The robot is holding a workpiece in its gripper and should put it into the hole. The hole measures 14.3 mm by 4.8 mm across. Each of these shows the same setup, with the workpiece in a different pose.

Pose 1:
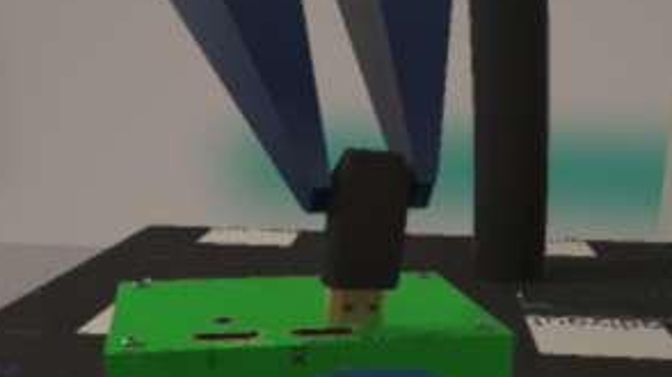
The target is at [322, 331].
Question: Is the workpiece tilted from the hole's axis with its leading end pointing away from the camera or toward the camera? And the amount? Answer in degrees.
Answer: 1° toward

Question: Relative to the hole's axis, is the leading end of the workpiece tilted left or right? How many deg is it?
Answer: 5° left

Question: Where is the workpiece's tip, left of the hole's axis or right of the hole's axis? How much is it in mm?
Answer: 7.4 mm right

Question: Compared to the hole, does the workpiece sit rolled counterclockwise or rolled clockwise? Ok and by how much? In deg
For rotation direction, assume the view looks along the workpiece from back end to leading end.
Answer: 13° counterclockwise

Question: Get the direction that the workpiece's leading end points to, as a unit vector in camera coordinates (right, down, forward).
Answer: [-0.11, 0.96, 0.25]

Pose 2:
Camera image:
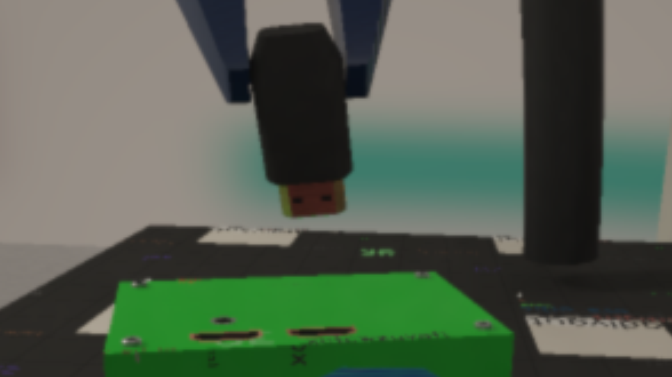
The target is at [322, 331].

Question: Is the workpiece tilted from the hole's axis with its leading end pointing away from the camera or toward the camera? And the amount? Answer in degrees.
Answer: 17° away

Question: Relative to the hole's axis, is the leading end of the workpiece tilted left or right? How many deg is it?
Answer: 7° right

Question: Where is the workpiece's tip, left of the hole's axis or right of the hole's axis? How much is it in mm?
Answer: 1.9 mm left

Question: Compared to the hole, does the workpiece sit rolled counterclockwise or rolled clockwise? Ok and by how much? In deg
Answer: 12° clockwise

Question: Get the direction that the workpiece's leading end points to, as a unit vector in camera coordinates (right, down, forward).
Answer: [0.09, 0.83, 0.55]

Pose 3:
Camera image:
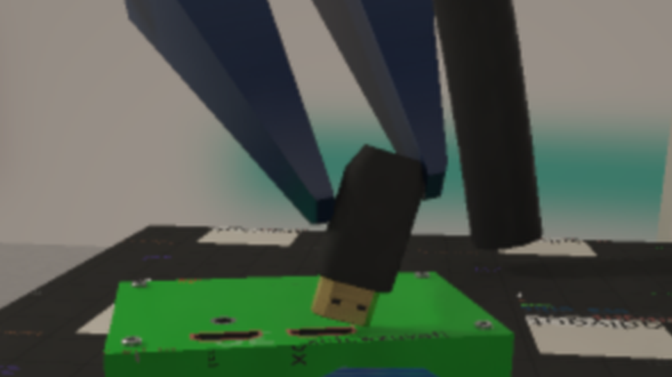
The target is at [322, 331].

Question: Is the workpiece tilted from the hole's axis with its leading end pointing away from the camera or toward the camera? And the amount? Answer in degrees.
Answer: 4° toward

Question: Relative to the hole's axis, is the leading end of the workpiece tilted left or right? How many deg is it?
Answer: 16° left

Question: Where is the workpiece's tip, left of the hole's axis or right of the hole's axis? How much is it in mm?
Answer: 4.2 mm right

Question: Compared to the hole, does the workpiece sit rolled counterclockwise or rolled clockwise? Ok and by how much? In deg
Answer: 3° counterclockwise

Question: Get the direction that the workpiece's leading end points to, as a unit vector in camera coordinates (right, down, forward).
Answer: [-0.30, 0.94, 0.18]
